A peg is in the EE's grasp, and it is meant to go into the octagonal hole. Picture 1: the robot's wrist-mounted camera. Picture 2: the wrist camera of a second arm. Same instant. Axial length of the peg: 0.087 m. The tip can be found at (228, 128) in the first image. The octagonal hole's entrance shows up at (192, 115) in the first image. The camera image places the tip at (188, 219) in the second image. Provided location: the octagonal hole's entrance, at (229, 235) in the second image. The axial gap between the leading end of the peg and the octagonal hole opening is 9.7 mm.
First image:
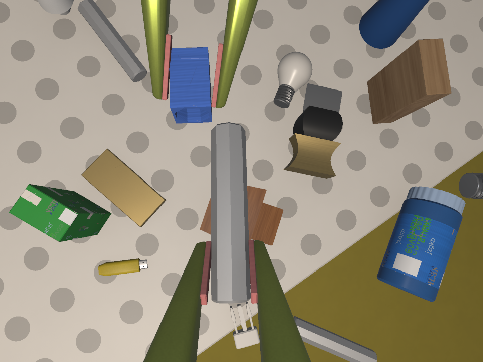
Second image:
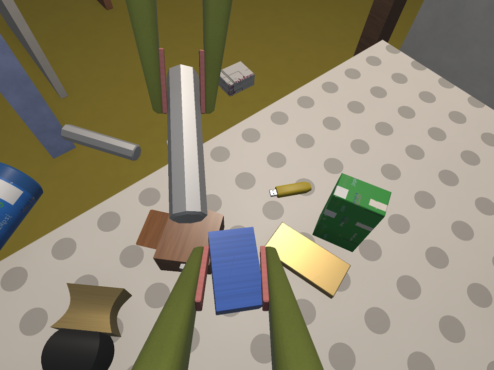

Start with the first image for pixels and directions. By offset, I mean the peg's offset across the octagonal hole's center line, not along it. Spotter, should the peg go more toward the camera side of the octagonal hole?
No
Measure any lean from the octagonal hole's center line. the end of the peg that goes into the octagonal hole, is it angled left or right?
right
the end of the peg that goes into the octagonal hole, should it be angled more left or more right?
left
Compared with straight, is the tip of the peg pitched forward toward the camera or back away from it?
The tip is pitched back away from the camera.
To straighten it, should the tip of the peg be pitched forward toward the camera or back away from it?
The tip should be pitched forward toward the camera.
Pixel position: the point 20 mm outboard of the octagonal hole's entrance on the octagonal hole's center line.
(193, 150)
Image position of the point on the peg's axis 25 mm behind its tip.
(228, 173)
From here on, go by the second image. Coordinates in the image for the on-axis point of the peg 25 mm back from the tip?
(186, 171)
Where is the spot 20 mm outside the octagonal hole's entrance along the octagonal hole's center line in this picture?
(224, 198)
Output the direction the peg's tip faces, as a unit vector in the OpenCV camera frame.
[0.11, 0.93, -0.36]
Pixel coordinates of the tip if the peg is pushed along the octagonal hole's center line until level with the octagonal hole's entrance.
(190, 238)
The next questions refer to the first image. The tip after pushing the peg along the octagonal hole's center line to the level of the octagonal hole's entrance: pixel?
(227, 111)
